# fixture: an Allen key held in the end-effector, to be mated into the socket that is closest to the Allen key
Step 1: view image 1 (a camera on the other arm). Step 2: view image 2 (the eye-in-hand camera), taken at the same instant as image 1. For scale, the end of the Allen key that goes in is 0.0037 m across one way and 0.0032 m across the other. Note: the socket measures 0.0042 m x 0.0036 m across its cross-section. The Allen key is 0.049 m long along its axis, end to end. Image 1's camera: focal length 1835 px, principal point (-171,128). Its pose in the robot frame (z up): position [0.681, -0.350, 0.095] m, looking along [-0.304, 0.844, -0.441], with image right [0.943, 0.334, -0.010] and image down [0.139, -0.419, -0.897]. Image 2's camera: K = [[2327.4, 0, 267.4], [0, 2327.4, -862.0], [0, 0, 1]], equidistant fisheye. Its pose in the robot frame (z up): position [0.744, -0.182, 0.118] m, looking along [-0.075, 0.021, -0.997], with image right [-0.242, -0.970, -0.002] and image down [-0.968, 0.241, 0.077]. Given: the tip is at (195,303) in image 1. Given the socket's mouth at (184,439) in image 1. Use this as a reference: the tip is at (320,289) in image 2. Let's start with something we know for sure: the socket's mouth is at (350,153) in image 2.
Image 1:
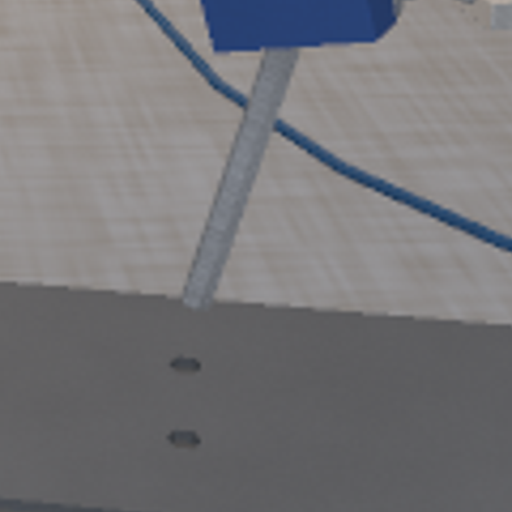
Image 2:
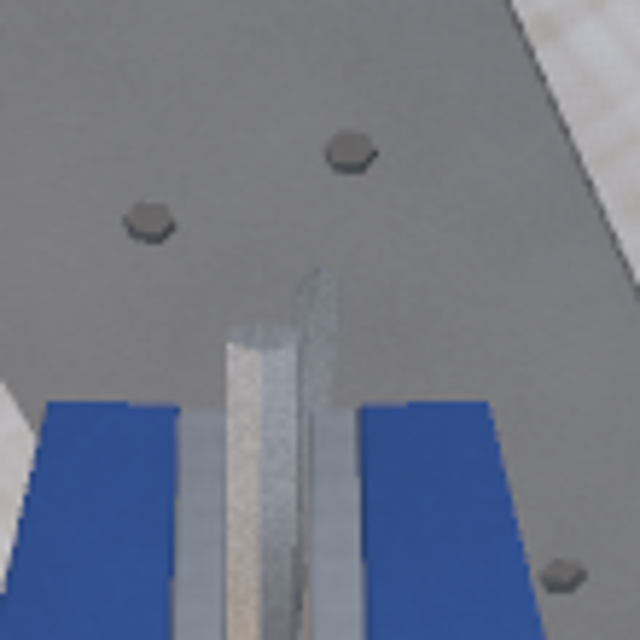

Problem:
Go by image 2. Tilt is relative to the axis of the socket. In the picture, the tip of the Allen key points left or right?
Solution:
right

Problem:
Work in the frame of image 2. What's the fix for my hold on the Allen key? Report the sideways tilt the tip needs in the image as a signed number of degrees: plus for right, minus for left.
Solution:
-4°

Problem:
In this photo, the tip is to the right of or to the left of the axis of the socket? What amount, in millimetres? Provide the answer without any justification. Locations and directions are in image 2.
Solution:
2.6 mm left

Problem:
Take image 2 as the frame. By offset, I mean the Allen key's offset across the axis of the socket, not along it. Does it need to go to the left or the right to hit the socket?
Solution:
right

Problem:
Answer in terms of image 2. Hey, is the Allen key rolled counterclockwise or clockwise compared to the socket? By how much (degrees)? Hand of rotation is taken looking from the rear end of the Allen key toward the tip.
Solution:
Can't tell exactly from this view: somewhere between 42° clockwise and 9° clockwise. I'd look again from closer, or from another side.

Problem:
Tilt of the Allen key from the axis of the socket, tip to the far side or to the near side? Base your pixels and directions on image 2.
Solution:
Far side

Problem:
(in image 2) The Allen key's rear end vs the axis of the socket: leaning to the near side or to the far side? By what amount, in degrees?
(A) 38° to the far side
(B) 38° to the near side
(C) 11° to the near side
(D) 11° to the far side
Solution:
C
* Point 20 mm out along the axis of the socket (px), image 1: (197,295)
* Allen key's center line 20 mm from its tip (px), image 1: (246,156)
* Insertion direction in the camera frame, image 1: [0.01, 0.90, 0.44]
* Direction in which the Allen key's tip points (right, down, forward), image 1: [-0.19, 0.86, 0.47]
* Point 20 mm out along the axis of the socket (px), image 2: (359,296)
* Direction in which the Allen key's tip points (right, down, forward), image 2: [0.08, 0.11, 0.99]
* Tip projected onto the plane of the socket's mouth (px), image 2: (315,166)
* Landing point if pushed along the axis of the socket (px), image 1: (183,426)
